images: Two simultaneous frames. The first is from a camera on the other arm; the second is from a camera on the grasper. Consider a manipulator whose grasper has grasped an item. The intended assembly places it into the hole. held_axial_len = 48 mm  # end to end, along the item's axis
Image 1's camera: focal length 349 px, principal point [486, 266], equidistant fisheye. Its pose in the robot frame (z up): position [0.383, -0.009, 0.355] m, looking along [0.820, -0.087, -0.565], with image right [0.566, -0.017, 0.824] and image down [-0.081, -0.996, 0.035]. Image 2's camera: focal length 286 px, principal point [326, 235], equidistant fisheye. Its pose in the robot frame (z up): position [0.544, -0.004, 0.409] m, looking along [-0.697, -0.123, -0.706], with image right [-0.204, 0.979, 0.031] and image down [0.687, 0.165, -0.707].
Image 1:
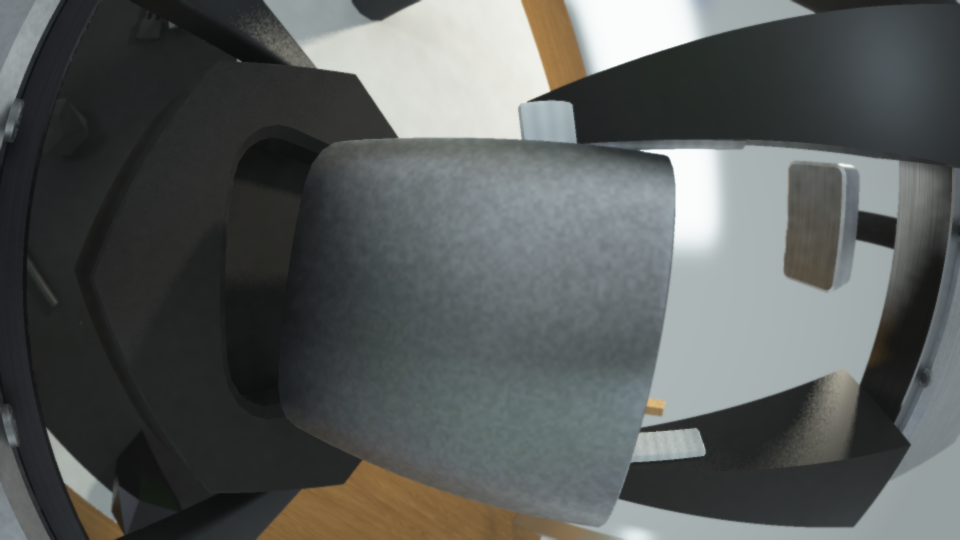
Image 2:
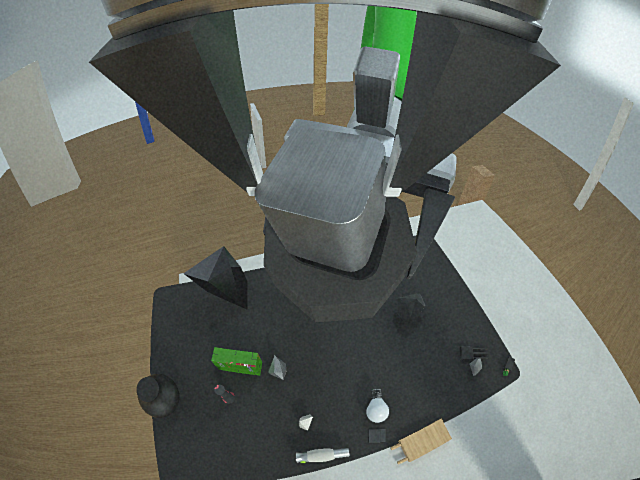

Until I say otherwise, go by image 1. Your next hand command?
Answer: Tilt the item's tail end 7 degrees up in the image and 3 degrees towards the camera, pivoting on its leading end. Turn it 3 degrees counterclockwise, as seen from its tail end. Shift the item 3 mm up in the image and 3 mm towards the camera. Then slide it straight in.
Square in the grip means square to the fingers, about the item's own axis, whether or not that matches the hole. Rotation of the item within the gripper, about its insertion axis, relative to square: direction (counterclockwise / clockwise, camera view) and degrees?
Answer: clockwise, 22°
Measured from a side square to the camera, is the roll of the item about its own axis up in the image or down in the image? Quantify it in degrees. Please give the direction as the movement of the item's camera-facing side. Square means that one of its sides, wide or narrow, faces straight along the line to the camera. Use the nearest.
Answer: 5 degrees down
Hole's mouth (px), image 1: [332, 274]
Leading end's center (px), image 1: [377, 291]
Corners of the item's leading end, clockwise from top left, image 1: [320, 122], [444, 202], [416, 382], [278, 442]
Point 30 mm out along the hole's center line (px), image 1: [463, 280]
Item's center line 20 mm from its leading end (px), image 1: [470, 310]
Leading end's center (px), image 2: [335, 225]
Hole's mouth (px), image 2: [341, 231]
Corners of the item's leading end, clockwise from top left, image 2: [312, 183], [388, 200], [362, 276], [278, 250]
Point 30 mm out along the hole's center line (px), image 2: [341, 202]
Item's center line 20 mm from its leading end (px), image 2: [329, 204]
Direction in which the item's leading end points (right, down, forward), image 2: [0.16, 0.49, 0.86]
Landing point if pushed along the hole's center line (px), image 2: [335, 234]
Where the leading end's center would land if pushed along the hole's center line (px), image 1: [340, 288]
